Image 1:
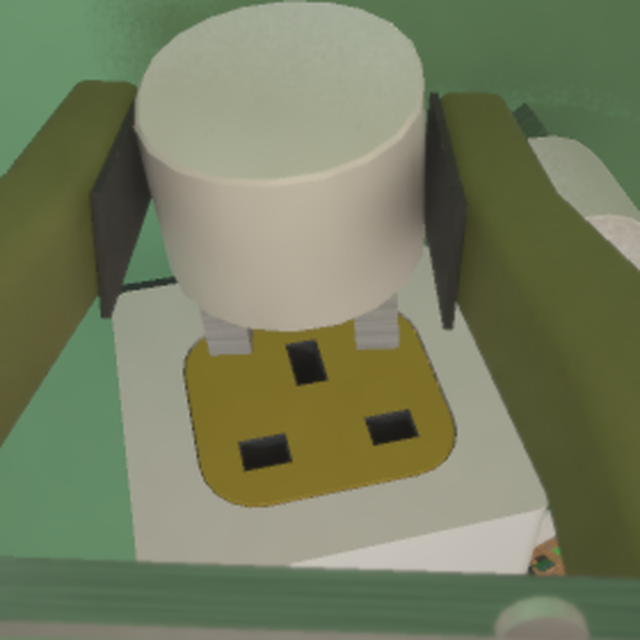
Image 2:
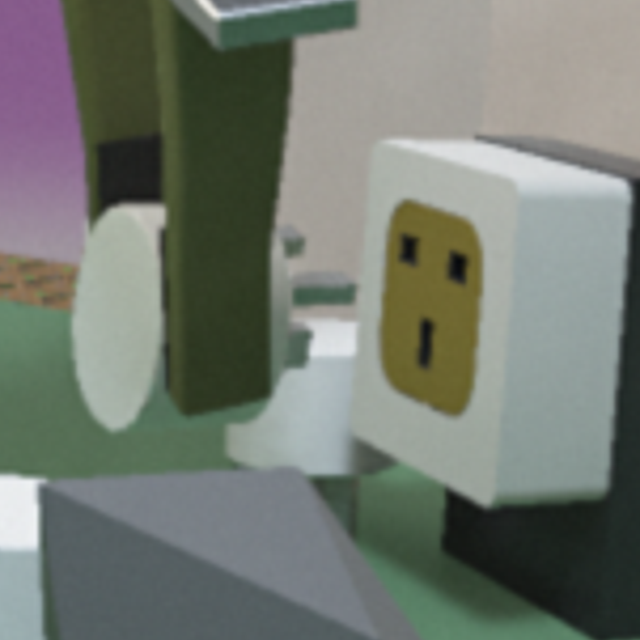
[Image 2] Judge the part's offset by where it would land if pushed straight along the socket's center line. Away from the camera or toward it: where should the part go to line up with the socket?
Away from it
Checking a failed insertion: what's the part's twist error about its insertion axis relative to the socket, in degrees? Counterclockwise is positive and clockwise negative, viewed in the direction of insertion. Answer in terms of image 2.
-14°
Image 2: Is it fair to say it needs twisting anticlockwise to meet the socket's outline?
Yes
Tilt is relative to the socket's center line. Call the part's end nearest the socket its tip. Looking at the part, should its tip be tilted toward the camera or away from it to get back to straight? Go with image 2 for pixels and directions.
toward
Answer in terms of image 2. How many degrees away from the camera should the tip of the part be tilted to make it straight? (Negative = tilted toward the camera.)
-5°
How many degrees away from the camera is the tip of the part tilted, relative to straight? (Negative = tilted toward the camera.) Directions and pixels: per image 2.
5°
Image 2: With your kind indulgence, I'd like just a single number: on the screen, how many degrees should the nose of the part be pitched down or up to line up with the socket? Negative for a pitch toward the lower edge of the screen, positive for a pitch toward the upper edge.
-2°
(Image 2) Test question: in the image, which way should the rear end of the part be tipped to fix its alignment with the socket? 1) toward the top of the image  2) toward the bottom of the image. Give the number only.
1
